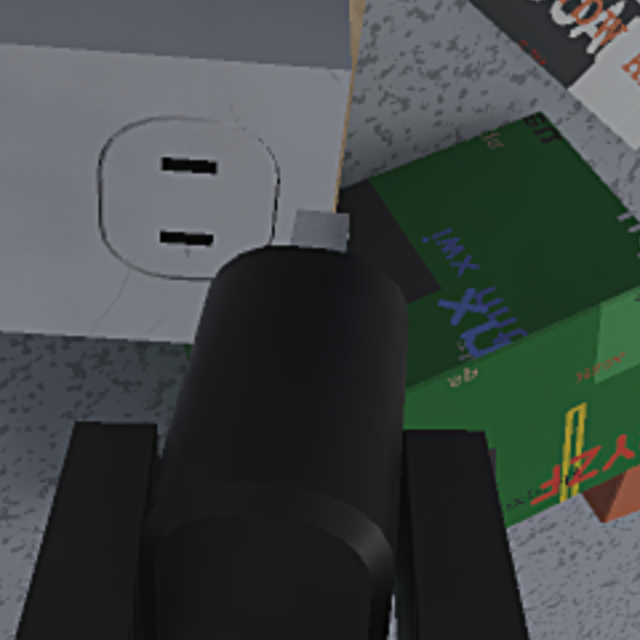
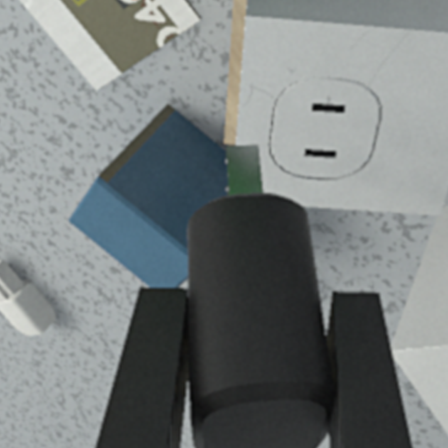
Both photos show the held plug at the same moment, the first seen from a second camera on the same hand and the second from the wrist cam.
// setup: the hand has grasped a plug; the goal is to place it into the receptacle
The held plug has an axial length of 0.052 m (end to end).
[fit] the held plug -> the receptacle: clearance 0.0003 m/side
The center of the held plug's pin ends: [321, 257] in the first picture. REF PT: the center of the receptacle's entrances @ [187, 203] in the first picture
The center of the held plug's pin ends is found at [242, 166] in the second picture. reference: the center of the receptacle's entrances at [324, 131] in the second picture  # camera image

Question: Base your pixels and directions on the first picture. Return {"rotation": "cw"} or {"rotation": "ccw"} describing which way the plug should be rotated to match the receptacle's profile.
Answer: {"rotation": "cw"}
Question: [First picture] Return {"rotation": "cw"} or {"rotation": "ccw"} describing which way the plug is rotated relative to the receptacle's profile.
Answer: {"rotation": "ccw"}
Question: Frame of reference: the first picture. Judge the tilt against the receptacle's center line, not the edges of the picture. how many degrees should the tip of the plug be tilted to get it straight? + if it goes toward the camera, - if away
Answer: +7.8°
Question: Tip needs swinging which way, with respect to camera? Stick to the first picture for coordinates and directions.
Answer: Toward the camera.
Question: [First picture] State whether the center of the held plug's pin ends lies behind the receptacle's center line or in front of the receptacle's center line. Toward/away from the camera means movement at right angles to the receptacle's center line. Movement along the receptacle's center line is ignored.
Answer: In front
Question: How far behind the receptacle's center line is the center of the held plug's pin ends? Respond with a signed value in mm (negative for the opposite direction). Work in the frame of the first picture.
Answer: -1.8
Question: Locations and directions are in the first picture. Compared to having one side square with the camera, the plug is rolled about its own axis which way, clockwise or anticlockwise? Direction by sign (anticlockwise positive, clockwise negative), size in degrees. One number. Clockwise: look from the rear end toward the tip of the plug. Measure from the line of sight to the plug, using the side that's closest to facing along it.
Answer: 4.8
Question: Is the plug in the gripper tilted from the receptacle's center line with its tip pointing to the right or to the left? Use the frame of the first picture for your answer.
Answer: Right
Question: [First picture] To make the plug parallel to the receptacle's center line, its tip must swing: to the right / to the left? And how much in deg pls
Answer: Left, 6.4°
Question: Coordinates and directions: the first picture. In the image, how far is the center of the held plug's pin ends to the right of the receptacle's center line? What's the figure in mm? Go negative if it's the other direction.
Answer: 17.0
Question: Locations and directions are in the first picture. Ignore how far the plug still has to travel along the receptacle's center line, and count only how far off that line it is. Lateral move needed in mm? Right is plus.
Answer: -17.0 mm
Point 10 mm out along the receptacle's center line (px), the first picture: [180, 259]
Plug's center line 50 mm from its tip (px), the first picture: [263, 612]
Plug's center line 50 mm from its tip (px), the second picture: [262, 425]
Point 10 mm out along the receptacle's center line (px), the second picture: [326, 164]
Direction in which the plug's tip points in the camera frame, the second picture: [-0.10, -0.71, 0.70]
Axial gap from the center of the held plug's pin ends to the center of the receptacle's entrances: 10.3 mm
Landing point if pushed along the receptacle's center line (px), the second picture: [244, 133]
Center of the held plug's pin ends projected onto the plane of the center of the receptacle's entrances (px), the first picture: [320, 200]
